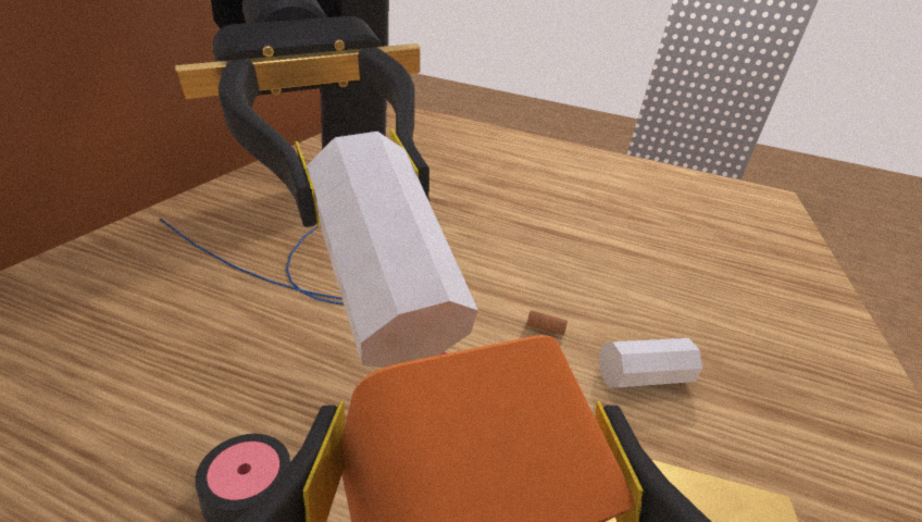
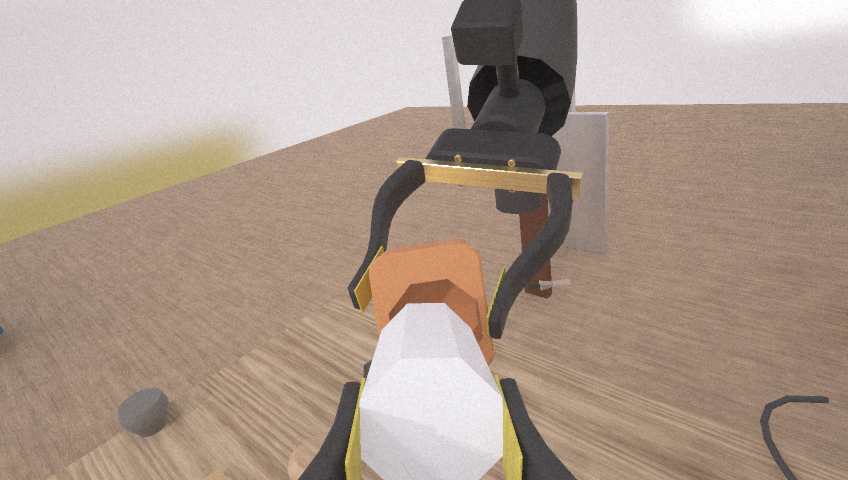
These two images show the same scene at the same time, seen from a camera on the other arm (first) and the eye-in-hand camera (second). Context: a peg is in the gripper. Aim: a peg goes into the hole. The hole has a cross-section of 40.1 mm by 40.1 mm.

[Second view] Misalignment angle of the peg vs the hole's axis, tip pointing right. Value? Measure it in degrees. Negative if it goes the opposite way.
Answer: -2
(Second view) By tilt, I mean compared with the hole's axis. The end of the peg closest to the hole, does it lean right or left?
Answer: It leans left.
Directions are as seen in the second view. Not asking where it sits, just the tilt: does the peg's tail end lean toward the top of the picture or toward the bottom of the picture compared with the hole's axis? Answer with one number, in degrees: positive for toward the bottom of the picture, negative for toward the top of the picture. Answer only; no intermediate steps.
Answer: 0
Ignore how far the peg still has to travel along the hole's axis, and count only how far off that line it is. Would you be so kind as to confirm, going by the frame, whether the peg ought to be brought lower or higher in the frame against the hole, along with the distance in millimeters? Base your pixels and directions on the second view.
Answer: Higher, 3.0 mm
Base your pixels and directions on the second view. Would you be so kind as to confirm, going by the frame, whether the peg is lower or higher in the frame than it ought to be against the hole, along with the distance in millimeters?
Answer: Lower, 3.0 mm
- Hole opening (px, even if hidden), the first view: (432,409)
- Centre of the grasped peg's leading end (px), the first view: (420,337)
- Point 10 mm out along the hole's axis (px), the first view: (421,375)
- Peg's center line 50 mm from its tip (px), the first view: (373,213)
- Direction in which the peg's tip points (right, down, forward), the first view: [0.36, 0.78, -0.50]
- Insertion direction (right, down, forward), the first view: [0.33, 0.79, -0.52]
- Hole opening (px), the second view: (435,325)
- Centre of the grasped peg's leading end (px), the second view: (426,347)
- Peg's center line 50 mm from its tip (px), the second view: (429,396)
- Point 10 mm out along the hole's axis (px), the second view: (435,331)
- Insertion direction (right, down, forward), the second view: [0.02, -0.06, 1.00]
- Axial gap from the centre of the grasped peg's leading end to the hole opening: 22.6 mm
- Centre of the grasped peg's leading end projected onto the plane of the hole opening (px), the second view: (427,332)
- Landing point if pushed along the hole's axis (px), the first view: (443,409)
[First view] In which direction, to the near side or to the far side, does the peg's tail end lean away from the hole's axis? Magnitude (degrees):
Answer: Near side, 1°
